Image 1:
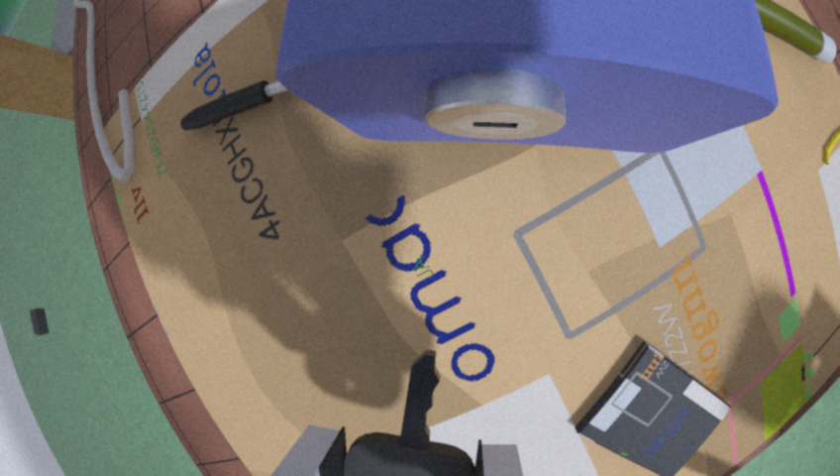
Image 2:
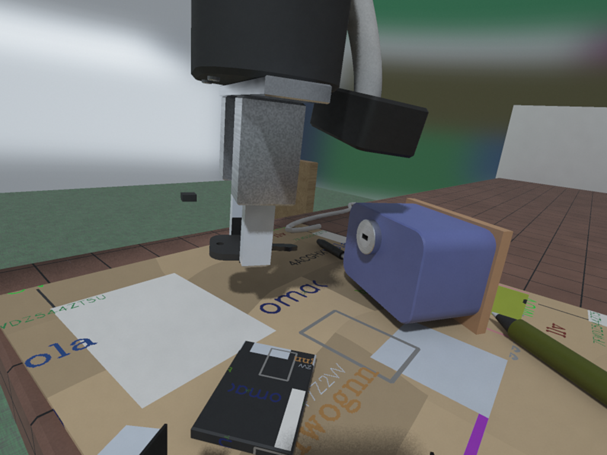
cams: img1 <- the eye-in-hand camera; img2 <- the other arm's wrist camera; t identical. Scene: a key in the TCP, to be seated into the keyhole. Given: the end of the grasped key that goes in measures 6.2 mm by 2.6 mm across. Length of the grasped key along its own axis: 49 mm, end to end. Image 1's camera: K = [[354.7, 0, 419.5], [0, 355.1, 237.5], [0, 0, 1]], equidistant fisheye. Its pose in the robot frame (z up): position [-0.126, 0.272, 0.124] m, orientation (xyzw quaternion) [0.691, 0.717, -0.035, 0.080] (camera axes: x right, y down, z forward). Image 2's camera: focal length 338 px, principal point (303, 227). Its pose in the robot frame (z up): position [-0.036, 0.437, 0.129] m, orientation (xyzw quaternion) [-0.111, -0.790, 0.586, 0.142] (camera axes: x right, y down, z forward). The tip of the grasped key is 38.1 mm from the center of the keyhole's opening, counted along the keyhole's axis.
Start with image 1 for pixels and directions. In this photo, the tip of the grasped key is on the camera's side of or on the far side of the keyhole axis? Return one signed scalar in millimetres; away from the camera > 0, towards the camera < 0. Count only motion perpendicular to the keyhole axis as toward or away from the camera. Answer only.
9.4
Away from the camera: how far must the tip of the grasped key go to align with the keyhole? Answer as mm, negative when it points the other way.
-9.4
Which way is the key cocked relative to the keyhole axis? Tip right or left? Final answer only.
right
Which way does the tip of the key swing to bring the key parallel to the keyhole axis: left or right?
left
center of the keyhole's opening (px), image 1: (495, 124)
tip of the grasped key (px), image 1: (431, 352)
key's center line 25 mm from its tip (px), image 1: (412, 457)
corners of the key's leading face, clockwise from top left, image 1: (426, 349), (436, 351), (435, 356), (425, 354)
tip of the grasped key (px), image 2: (296, 248)
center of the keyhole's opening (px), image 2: (365, 237)
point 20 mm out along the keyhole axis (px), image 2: (334, 237)
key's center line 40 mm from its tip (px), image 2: (225, 246)
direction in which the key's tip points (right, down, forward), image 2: [0.97, 0.03, 0.25]
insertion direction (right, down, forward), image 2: [0.94, -0.01, 0.35]
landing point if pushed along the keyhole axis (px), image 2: (355, 246)
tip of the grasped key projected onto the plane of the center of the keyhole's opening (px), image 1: (438, 136)
